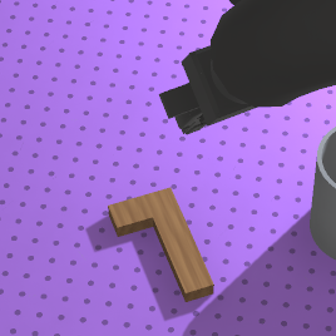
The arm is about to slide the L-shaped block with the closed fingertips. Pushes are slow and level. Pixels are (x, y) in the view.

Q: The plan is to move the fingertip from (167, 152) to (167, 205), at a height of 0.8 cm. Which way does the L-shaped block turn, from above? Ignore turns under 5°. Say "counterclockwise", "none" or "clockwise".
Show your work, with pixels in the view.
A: In the view, it goes mostly down.
The center of mass is at (166, 237).
The push's line passes through the center of mass.
Pushing down, through the center of mass, slides it with almost no turn.
Answer: none
